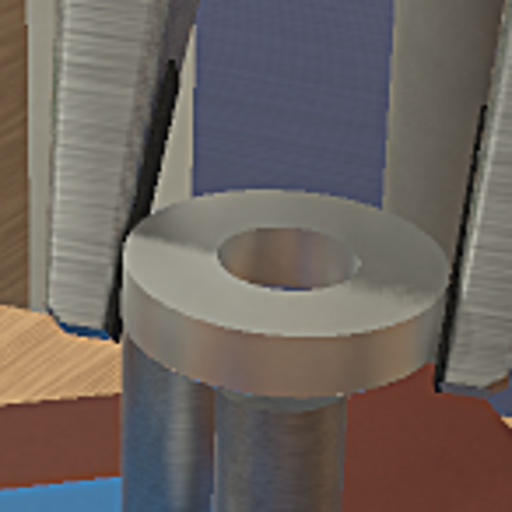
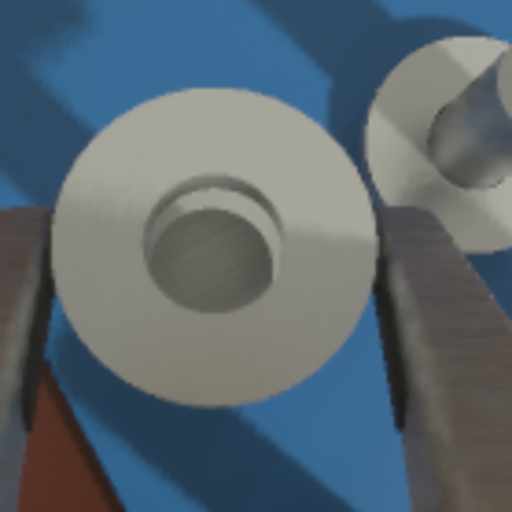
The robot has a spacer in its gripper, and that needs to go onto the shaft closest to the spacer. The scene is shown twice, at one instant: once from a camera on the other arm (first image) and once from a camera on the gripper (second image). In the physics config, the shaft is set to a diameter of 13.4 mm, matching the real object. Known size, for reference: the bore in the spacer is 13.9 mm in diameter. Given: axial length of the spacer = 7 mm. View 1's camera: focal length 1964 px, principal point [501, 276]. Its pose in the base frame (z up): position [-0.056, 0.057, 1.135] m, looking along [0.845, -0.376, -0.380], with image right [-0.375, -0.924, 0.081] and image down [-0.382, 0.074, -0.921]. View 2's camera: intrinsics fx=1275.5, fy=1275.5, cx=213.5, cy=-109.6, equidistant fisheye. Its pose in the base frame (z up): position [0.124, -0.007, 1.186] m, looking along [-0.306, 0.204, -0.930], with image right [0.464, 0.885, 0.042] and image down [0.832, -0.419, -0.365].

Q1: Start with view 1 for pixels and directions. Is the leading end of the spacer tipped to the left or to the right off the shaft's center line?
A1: left
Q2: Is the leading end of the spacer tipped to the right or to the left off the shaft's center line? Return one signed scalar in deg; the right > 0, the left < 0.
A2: -2
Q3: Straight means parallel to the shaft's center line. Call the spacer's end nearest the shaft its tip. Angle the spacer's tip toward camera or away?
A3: toward
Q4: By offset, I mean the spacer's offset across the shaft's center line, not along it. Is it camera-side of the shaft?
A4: Yes.
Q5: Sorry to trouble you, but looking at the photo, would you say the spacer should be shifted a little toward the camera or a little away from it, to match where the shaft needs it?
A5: away
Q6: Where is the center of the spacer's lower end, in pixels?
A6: [284, 318]
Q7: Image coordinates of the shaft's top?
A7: [282, 382]
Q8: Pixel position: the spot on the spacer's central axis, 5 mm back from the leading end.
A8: [287, 273]
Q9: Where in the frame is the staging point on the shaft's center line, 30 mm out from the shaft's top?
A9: [294, 100]
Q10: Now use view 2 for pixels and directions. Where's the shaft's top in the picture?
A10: [211, 269]
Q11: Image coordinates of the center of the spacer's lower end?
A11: [213, 254]
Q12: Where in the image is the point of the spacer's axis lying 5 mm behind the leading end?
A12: [213, 246]
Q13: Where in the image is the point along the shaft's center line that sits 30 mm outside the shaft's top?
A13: [225, 242]
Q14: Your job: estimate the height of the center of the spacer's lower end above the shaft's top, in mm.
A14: 8
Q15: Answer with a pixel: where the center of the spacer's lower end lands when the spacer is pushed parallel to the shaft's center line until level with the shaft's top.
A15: [211, 260]
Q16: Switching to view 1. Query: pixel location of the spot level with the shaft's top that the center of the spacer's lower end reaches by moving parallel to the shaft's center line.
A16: [281, 386]
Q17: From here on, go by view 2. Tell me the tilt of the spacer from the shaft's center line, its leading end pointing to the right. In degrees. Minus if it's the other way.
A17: 2
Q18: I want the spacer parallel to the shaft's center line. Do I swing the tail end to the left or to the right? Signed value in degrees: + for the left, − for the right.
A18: -2
